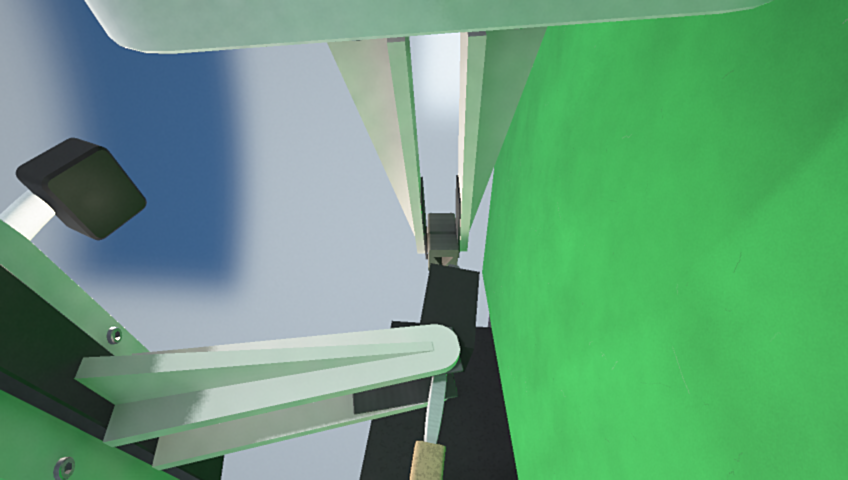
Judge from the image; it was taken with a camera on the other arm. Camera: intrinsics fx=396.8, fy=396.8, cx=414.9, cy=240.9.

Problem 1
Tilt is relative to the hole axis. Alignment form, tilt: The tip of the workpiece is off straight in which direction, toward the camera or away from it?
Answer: The tip is off straight by 2° toward the camera.
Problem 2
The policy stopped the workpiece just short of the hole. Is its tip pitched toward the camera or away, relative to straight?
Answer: Its tip is pitched toward the camera.
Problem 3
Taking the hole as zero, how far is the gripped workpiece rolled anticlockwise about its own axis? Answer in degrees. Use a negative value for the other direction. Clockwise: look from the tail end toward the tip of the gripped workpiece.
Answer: -5
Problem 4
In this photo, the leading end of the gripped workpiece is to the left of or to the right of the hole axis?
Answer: Right
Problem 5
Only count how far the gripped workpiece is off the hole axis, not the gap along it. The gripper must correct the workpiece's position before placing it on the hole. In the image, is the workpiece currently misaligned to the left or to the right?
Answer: To the right
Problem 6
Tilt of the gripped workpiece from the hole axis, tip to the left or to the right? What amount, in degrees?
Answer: 10 deg right
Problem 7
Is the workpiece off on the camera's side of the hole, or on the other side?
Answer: the camera's side
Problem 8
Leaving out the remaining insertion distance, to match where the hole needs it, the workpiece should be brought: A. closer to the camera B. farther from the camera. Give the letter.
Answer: B
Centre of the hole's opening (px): (443, 260)
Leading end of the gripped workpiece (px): (453, 266)
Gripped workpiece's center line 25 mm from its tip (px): (446, 321)
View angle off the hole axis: 48 deg
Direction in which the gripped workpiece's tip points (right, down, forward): [0.16, -0.73, 0.66]
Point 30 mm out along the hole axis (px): (447, 323)
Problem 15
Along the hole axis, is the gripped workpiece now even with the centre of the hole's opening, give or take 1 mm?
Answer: No
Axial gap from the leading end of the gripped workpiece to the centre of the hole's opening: 5.6 mm
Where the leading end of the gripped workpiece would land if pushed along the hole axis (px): (452, 256)
